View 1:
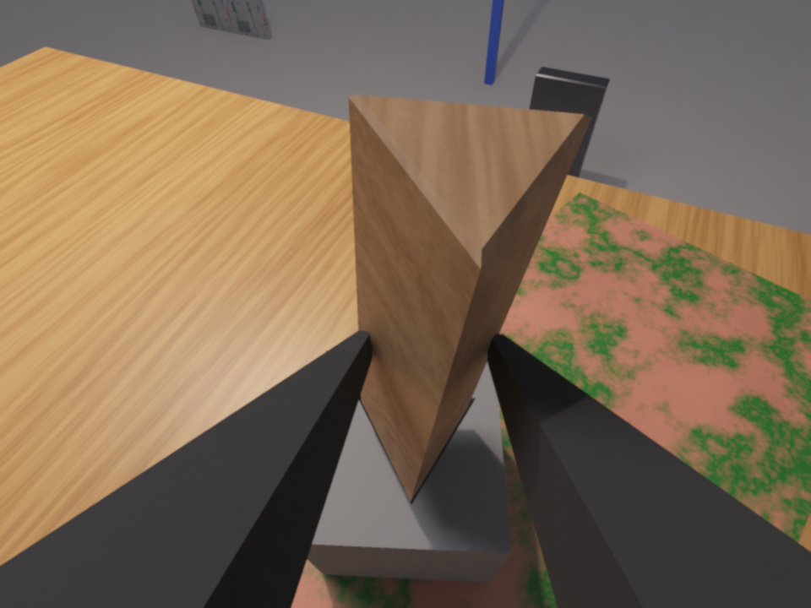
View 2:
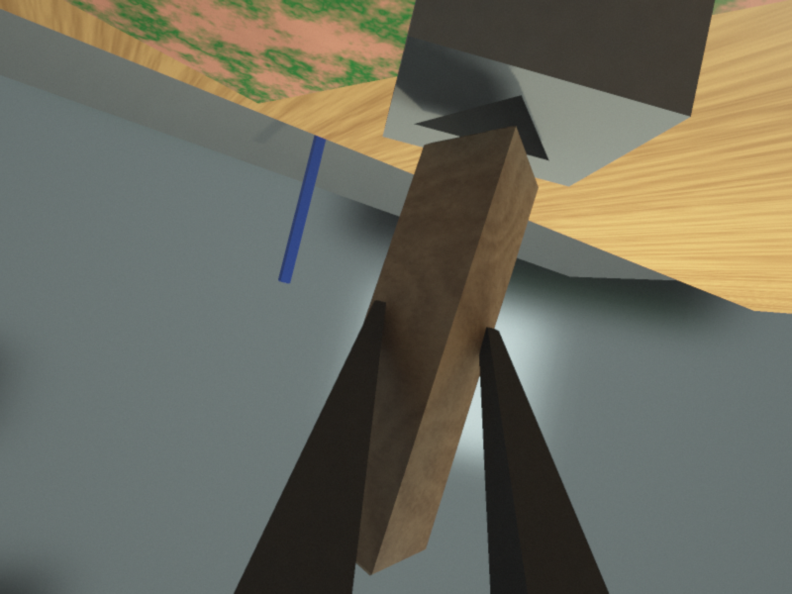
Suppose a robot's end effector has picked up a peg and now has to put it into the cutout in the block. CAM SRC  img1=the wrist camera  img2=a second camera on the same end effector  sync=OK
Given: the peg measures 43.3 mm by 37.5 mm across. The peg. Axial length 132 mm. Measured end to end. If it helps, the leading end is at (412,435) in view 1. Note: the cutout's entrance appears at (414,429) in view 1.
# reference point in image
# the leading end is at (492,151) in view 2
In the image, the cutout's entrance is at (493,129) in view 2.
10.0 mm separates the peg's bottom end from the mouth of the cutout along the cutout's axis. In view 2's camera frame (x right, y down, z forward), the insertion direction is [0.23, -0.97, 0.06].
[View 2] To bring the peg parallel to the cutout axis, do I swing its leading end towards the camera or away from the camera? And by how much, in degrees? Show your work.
If it were straight, the peg would be seen about 71° from end-on
It's seen about 67° from end-on
Its back end leans 71 - 67 = 4° towards the camera, so its leading end points away from the camera
=> Towards, 4°
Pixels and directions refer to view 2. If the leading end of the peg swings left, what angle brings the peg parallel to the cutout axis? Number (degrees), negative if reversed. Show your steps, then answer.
Leading end at (492,151)
50 mm back along its center line: (446,293)
If it were straight, that would be at (458,298)
The difference has a component of 13.1 px left
At about 3.12 px/mm, that's 13.1 / 3.12 = 4.2 mm
Its back end leans asin(4.2 / 50) = 5° that way, so its leading end points right
=> 5
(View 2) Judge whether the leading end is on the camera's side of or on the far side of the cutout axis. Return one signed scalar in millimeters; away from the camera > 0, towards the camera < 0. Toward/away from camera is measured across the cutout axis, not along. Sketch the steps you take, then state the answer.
View 2: leading end at (492,151), cutout at (493,129)
View 1: leading end at (412,435), cutout at (414,429)
Let g be the gap along the axis, d the offset away from view 2's camera, and s the offset to the right in view 2
s ≈ 1.5 mm
In view 2 it looks 6.9 mm out along the axis: 0.93 g + 0.36 d = 6.9
In view 1 it looks -2.3 mm out along the axis: 0.4 g + 0.91 d - 0.11 s = -2.3
Solving: g = 10.0 mm, d = -6.8 mm
=> -6.8
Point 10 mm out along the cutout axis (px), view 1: (414,419)
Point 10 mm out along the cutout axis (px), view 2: (486,157)
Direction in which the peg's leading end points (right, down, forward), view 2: [0.32, -0.94, 0.12]
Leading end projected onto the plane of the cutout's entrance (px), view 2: (499,122)
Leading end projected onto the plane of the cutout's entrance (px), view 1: (413,445)
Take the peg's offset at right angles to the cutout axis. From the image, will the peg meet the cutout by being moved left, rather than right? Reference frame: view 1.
No
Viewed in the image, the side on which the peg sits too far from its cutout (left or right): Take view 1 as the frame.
Left
